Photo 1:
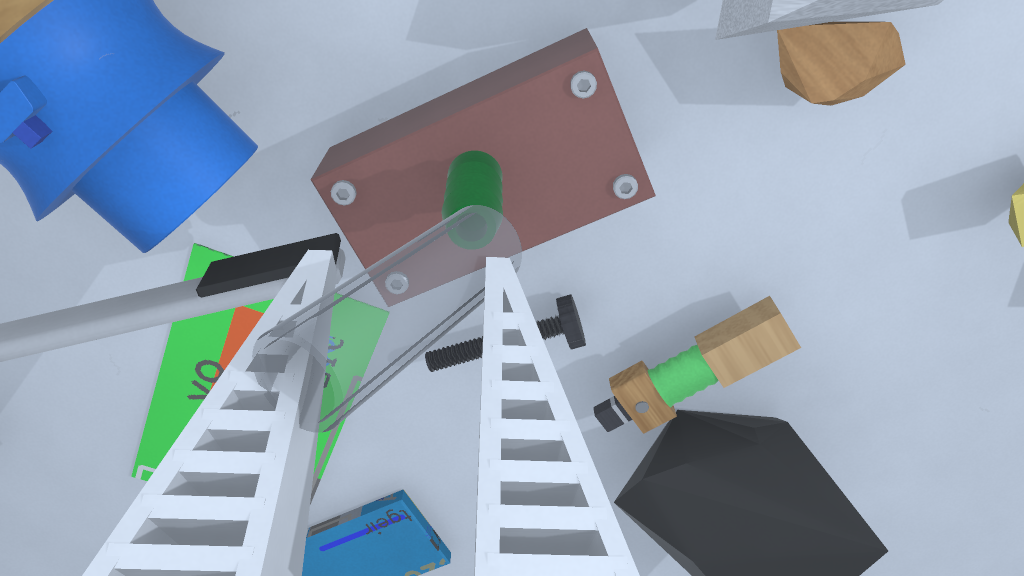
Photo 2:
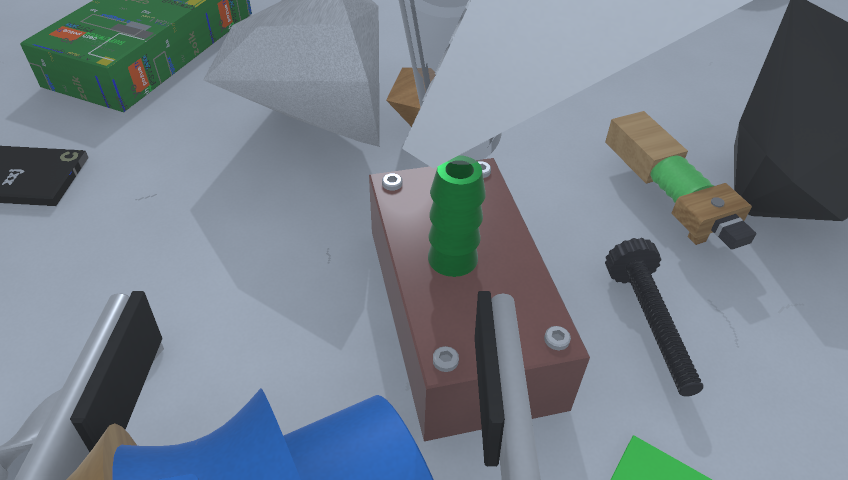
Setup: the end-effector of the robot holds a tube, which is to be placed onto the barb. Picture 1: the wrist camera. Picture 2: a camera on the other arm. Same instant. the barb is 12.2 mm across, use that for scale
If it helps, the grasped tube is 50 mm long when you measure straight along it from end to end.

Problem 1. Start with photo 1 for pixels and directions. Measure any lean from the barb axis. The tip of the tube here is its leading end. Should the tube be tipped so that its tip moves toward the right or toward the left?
Its tip should move toward the left.

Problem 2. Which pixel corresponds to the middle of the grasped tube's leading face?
(484, 245)

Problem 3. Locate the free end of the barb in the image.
(471, 227)

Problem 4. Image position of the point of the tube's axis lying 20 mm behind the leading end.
(423, 290)

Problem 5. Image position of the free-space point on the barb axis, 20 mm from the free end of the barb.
(467, 275)

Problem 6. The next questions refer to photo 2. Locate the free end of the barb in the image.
(459, 169)

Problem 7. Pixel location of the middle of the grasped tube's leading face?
(463, 129)

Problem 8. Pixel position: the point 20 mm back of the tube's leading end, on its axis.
(460, 80)

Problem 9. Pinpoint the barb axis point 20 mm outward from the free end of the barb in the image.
(465, 87)

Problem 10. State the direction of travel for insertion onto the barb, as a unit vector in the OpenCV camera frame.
[-0.02, 0.69, 0.72]

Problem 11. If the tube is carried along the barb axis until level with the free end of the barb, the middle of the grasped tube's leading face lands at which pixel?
(461, 161)

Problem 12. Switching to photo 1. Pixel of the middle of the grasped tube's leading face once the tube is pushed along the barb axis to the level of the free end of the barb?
(485, 226)
